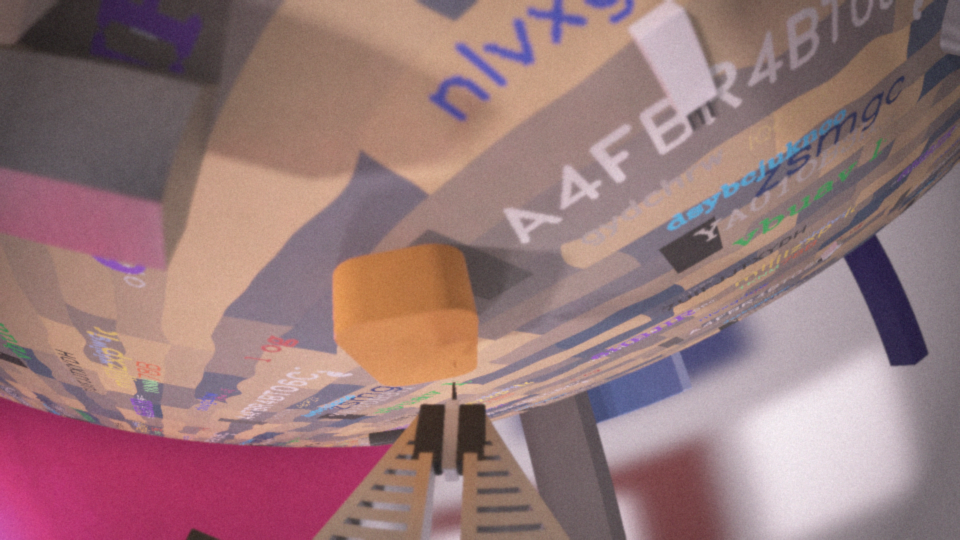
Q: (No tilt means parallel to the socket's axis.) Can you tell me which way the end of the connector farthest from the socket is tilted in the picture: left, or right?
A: Left
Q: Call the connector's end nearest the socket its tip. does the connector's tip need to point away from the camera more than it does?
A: no
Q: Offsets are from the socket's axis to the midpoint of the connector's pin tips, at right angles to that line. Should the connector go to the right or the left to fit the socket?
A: It should go to the right.
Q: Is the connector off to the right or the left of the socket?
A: It's off to the left.
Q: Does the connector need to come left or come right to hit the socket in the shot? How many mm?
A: Right, 2 mm
